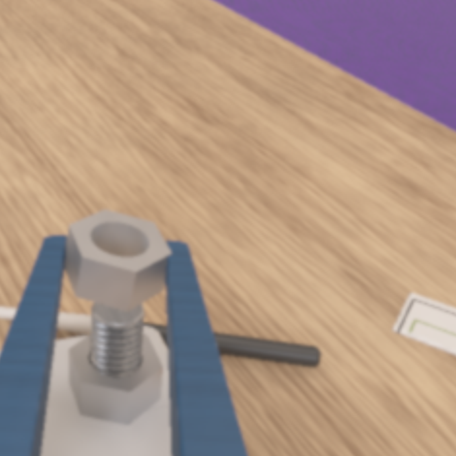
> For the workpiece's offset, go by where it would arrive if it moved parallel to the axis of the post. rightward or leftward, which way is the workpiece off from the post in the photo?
leftward
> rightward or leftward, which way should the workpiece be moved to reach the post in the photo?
rightward
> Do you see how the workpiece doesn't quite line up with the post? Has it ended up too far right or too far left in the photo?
It's ended up too far left.
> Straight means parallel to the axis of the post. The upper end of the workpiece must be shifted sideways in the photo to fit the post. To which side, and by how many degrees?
Left, 7°
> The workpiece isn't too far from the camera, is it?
No, it isn't.
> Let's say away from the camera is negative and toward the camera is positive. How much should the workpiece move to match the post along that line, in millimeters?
-2.6 mm
